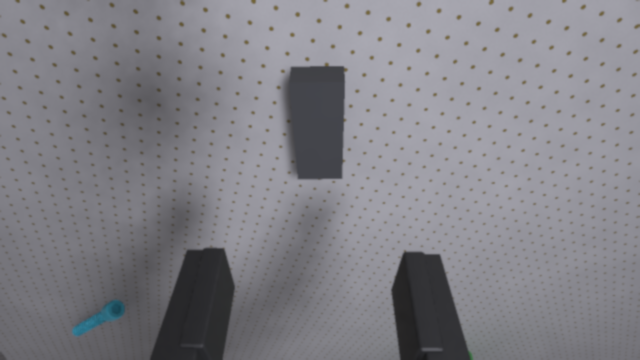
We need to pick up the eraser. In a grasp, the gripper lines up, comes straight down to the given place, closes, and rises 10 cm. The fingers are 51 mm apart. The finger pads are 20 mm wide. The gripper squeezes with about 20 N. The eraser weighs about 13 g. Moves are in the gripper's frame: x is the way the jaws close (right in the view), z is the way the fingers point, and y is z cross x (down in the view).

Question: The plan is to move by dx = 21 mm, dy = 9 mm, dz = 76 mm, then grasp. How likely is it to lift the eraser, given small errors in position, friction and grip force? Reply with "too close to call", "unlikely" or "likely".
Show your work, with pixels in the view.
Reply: Open fingertips: (306, 132) and (417, 135)
Their height above the table: 10 mm
Way in: a finger hits the eraser at (293, 128).
Answer: unlikely

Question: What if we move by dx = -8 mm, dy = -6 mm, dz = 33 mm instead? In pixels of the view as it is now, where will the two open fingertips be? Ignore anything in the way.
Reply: (220, 177) and (363, 180)

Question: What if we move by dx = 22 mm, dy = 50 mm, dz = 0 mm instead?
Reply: (302, 334) and (429, 336)
